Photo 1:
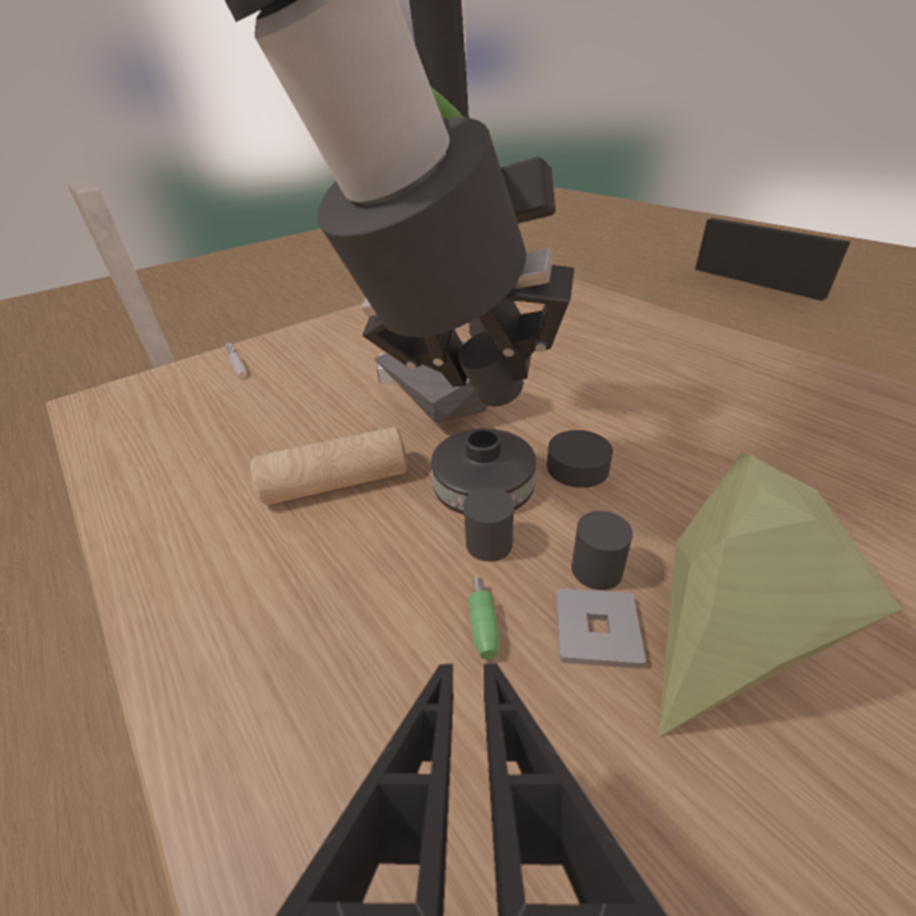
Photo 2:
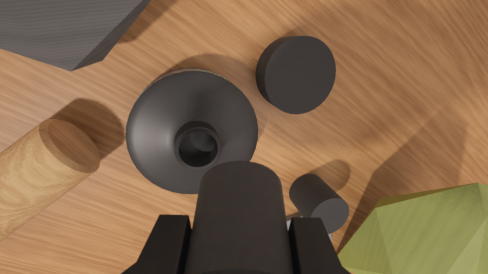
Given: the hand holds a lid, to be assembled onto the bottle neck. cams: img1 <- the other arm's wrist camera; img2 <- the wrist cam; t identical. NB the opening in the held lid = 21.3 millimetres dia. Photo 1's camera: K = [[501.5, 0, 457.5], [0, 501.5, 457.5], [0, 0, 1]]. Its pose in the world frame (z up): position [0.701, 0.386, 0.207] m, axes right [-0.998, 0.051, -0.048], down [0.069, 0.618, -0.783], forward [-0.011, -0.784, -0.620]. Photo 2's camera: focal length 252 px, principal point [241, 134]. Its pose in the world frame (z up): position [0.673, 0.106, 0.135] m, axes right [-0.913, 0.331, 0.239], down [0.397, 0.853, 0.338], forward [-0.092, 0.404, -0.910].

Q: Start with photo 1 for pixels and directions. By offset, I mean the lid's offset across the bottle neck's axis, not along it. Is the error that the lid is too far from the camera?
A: No
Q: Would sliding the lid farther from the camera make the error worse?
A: No
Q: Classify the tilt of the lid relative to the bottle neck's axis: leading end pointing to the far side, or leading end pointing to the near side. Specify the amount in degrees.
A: Far side, 16 deg
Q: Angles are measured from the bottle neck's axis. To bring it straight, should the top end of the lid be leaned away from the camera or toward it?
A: Lean it 16 degrees away from the camera.
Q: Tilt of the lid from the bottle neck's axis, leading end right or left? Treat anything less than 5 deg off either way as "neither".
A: Right
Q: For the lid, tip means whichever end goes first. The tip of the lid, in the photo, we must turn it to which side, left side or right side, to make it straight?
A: left
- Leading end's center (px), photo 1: [500, 388]
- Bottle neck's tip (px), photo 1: [482, 439]
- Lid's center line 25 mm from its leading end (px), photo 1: [485, 355]
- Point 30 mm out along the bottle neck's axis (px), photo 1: [481, 395]
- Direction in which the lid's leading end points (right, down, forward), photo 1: [0.37, 0.54, 0.75]
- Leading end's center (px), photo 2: [240, 188]
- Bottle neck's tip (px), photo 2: [198, 149]
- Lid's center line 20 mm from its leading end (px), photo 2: [239, 251]
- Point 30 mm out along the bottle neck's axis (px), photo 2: [206, 185]
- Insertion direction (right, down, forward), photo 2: [-0.24, -0.34, 0.91]
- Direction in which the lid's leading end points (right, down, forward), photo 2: [0.01, -0.64, 0.77]
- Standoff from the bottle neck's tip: 35.1 mm
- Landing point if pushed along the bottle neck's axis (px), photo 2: [222, 146]
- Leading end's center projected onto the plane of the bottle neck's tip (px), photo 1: [500, 440]
